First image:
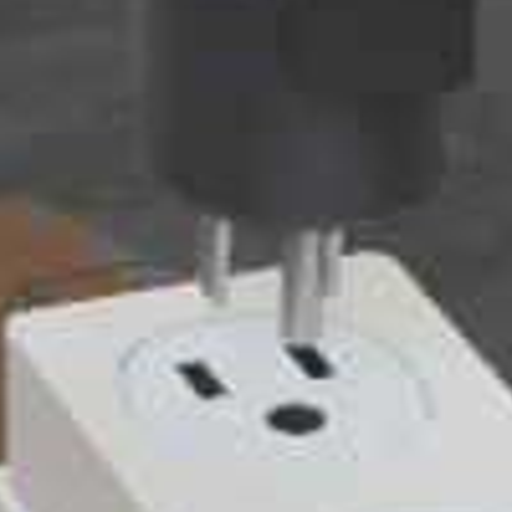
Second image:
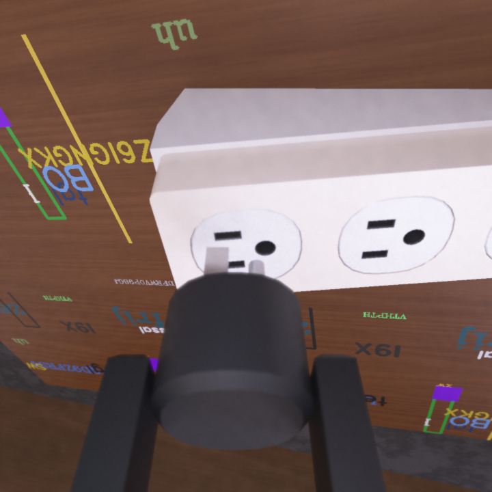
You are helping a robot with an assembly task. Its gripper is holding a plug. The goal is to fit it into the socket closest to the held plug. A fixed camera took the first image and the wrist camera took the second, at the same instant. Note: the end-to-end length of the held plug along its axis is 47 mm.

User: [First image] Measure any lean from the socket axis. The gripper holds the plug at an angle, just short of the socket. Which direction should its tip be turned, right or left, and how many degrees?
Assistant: Right, 2 degrees
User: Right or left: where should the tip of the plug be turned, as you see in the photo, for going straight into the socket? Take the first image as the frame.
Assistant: right
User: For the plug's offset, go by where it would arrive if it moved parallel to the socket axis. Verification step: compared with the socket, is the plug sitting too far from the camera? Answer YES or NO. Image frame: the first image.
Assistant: YES
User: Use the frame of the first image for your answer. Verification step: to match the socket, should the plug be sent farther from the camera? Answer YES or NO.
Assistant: NO
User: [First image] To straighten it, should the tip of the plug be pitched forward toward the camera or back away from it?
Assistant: The tip should be pitched back away from the camera.
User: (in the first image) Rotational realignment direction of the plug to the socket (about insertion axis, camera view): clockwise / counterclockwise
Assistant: counterclockwise
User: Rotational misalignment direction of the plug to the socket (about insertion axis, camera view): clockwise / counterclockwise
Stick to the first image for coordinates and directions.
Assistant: clockwise
